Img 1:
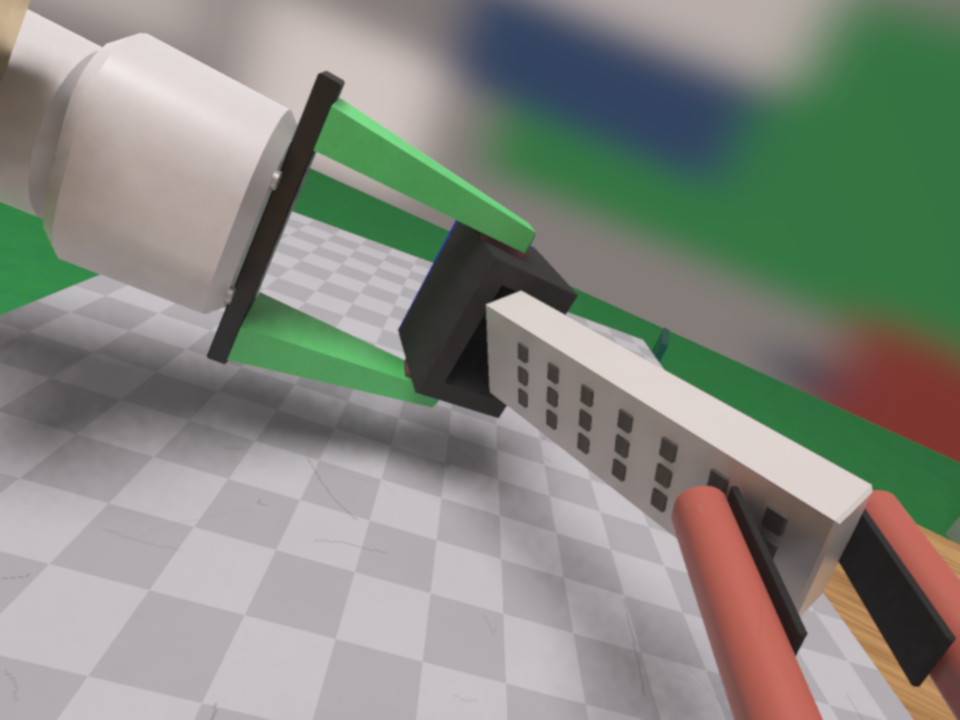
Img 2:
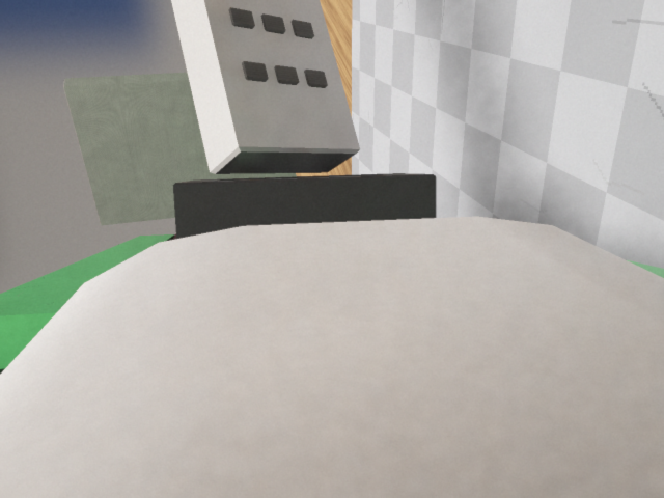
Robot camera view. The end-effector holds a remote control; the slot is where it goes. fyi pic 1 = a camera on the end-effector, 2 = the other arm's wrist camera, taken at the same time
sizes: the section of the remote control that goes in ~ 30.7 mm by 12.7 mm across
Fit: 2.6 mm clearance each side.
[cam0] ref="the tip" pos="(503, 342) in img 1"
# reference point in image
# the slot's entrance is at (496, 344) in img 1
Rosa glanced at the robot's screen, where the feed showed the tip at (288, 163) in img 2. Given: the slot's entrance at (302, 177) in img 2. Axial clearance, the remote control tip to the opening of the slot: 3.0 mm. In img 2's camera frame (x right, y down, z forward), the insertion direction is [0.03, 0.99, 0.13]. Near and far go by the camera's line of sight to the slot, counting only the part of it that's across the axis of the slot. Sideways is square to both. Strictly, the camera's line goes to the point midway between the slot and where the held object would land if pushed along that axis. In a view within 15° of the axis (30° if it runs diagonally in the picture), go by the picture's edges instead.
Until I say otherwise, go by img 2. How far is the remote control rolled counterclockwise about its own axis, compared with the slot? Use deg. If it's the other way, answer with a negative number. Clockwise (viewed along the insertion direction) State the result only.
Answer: 33
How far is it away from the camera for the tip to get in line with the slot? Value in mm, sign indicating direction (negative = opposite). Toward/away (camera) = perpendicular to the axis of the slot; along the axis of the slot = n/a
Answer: 0.3
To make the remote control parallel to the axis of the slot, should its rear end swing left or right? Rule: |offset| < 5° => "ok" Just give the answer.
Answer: right
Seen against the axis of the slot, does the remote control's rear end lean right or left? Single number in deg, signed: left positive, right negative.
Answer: 11
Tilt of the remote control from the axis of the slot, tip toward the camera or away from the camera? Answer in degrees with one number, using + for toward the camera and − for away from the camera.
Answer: 18
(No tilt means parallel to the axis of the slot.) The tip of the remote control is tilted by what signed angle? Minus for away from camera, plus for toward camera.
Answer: +18°
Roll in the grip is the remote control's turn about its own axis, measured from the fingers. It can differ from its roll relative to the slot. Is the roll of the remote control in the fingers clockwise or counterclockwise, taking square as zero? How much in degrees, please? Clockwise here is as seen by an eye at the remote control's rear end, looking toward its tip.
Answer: counterclockwise, 3°
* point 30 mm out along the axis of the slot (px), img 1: (528, 401)
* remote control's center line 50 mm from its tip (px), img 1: (631, 427)
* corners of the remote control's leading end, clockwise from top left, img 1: (486, 305), (517, 292), (518, 374), (490, 388)
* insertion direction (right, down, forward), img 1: [-0.27, -0.51, 0.82]
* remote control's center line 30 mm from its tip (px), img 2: (257, 36)
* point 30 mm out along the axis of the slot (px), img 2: (297, 31)
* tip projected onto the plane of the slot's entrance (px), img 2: (289, 177)
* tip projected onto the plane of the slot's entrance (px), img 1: (500, 337)
